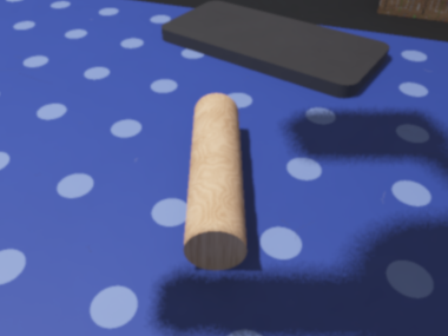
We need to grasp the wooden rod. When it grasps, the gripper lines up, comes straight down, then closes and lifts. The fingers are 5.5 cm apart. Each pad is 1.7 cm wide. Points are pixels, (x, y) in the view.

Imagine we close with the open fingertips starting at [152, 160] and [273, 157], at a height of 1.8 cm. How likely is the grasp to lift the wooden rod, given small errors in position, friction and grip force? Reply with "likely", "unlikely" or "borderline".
borderline
